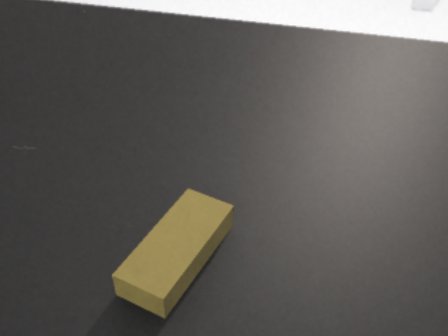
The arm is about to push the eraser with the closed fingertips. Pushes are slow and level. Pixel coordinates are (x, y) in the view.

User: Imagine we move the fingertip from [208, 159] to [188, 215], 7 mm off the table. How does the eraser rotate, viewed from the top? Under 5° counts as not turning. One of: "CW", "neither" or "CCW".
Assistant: neither

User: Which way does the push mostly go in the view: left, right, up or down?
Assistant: down
